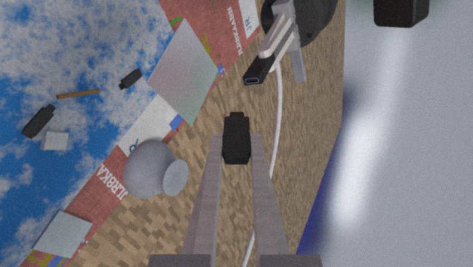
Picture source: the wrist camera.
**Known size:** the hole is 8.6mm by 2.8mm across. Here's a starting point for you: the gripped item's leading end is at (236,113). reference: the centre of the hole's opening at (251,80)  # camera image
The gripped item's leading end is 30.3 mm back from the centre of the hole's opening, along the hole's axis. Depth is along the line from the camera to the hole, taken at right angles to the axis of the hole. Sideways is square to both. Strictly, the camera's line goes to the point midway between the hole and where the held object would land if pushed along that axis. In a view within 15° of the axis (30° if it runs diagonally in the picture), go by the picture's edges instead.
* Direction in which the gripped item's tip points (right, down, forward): [-0.01, -0.57, 0.82]
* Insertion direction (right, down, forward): [0.33, -0.61, 0.72]
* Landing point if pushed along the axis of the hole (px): (252,86)
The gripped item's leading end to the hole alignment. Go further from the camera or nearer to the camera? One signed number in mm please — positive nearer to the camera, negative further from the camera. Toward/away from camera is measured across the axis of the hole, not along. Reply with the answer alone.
3.4
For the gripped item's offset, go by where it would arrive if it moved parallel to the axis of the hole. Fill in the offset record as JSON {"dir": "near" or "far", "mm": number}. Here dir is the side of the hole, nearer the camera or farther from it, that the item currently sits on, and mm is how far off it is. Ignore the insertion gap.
{"dir": "far", "mm": 3.4}
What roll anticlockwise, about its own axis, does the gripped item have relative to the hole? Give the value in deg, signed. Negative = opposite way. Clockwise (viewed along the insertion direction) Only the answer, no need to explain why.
-18
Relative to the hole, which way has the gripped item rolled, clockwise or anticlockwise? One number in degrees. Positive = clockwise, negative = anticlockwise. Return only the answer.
18
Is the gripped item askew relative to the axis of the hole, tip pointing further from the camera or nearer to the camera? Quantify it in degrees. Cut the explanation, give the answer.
Further, 14 deg
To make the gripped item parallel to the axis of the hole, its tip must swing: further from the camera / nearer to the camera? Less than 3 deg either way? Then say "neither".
Nearer
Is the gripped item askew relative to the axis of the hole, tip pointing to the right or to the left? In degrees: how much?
Left, 15 deg
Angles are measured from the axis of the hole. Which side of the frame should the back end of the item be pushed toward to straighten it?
Left
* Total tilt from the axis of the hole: 20 deg
